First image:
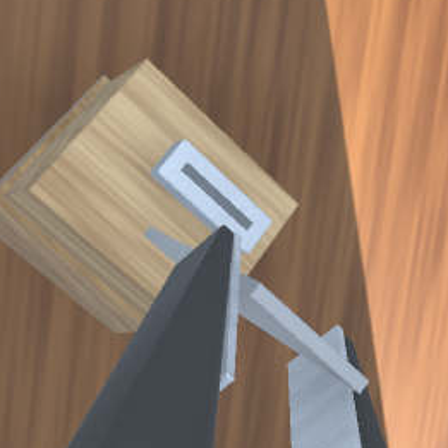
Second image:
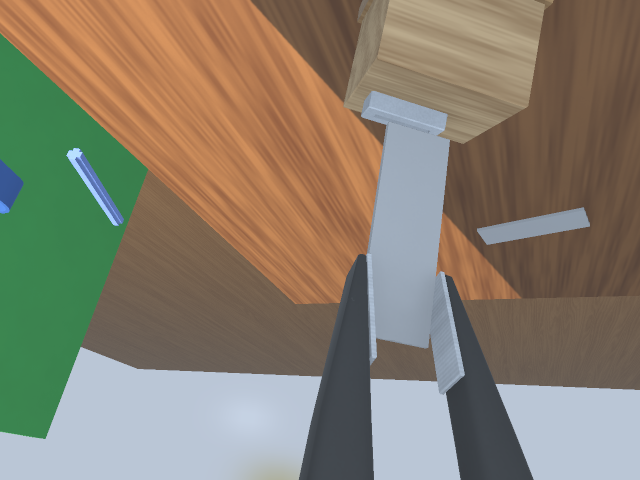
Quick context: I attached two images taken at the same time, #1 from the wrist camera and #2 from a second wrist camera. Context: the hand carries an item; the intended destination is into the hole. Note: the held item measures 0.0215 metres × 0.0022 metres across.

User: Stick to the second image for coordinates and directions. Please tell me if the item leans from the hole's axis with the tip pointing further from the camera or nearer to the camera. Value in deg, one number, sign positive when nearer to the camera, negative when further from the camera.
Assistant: -9

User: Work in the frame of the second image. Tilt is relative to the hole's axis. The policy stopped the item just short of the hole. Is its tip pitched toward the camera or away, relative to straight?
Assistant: Its tip is pitched away from the camera.

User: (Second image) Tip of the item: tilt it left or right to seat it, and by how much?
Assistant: Right by 3°

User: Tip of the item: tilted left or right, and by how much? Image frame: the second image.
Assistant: Left by 3°

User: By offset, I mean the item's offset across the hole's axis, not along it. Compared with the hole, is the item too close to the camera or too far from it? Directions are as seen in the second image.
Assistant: Too close

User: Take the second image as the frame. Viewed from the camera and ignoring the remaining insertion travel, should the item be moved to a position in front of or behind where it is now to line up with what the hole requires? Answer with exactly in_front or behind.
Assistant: behind
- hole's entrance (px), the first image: (217, 197)
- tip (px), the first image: (183, 263)
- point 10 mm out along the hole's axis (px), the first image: (235, 195)
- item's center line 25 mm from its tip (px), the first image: (217, 283)
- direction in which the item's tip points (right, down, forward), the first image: [-0.36, 0.01, 0.93]
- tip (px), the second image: (418, 131)
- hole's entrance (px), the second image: (402, 123)
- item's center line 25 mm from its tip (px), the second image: (409, 202)
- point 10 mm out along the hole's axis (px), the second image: (396, 149)
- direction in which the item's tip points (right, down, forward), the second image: [0.17, -0.94, 0.29]
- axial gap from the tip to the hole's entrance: 10 mm
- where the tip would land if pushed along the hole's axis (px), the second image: (423, 104)
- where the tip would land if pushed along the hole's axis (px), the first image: (167, 261)

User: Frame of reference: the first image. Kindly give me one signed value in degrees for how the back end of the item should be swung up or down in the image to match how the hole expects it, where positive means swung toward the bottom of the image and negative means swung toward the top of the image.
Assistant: -7°

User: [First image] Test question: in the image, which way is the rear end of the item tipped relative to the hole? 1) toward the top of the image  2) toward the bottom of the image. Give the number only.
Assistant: 2
